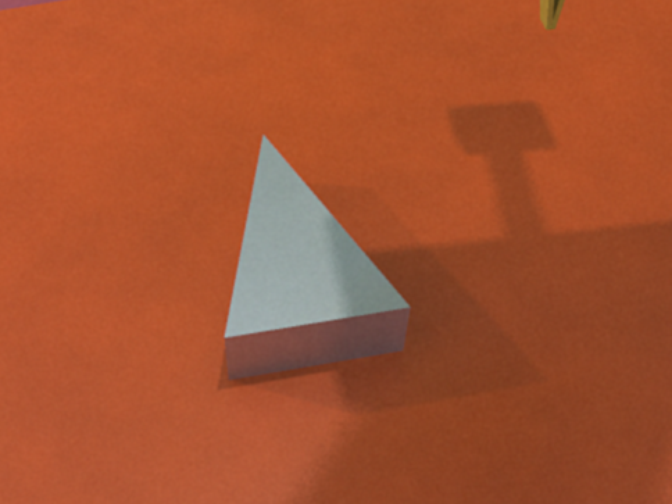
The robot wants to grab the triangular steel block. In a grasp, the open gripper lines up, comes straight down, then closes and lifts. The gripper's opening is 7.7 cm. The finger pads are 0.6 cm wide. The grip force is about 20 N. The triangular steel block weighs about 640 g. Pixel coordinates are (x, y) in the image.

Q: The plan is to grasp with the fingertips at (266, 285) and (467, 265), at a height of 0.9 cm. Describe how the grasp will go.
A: A finger hits the triangular steel block on the way in.
